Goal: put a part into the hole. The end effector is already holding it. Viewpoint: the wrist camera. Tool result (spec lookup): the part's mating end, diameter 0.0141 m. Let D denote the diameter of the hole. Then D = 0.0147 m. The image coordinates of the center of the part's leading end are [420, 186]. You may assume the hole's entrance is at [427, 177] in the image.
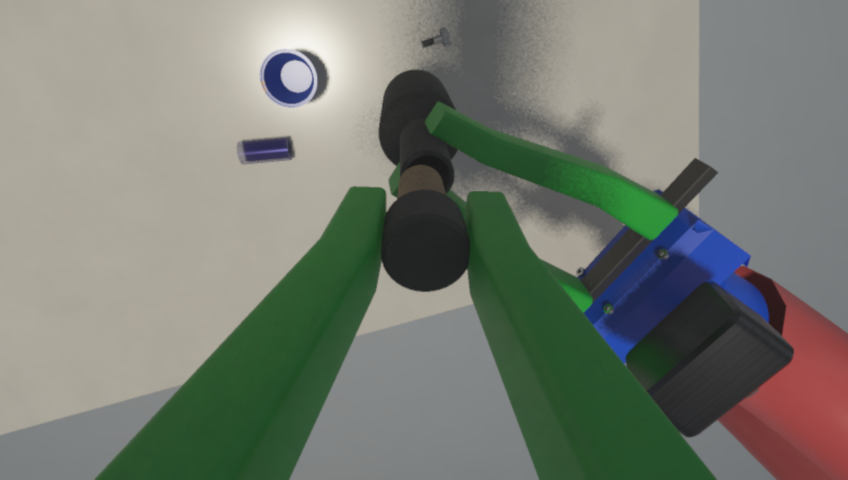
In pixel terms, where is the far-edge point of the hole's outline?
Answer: [430, 197]

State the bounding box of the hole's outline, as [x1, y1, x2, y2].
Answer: [405, 155, 450, 197]

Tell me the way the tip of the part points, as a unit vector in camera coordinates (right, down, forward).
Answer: [-0.05, -0.47, 0.88]

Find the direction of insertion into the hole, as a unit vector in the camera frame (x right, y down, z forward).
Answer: [-0.06, -0.47, 0.88]

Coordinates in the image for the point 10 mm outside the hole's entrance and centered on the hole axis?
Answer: [429, 188]

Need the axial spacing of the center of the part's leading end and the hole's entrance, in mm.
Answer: 12.7

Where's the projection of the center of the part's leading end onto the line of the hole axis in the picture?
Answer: [430, 192]

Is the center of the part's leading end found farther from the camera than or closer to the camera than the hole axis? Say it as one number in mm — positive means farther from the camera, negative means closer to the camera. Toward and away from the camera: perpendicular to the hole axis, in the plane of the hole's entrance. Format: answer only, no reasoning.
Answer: -2.3
